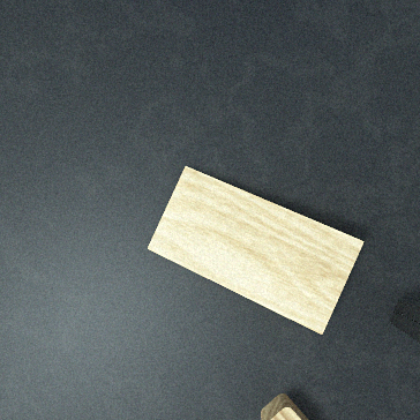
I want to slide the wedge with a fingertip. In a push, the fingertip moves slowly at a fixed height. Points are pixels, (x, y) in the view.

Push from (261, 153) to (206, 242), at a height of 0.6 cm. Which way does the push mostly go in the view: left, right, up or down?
down

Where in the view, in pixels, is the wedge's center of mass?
(271, 255)

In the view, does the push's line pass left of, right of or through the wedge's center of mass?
Left of it

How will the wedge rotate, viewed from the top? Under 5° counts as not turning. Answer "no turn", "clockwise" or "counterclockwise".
counterclockwise
